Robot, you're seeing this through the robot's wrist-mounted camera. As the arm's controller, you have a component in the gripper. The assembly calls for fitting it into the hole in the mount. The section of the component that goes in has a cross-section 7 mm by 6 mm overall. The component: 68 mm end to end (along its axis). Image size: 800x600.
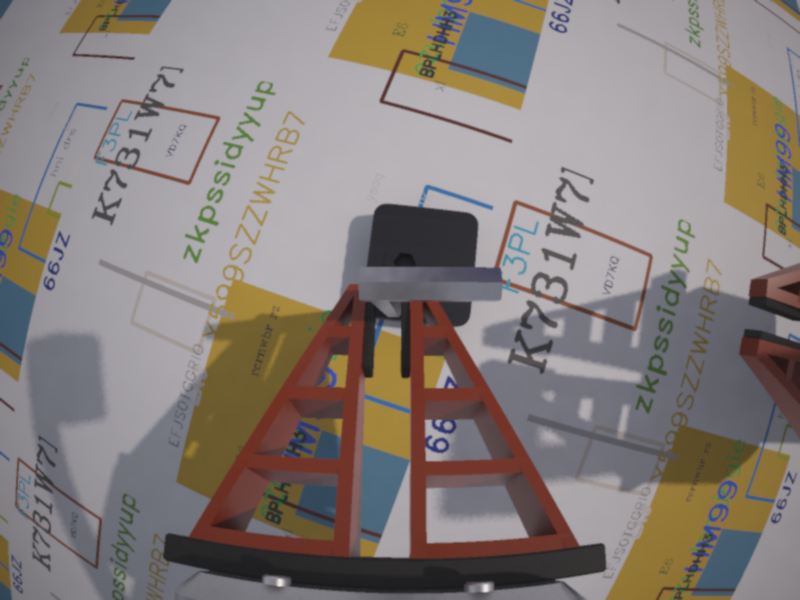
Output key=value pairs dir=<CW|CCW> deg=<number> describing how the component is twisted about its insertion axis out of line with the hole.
dir=CCW deg=6

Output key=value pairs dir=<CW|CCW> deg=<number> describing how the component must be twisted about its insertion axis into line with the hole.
dir=CW deg=6

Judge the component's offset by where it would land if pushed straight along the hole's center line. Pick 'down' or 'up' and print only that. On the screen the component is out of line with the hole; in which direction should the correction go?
up

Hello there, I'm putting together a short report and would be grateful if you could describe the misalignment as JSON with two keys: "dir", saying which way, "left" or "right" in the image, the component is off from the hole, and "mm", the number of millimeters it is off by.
{"dir": "left", "mm": 4}
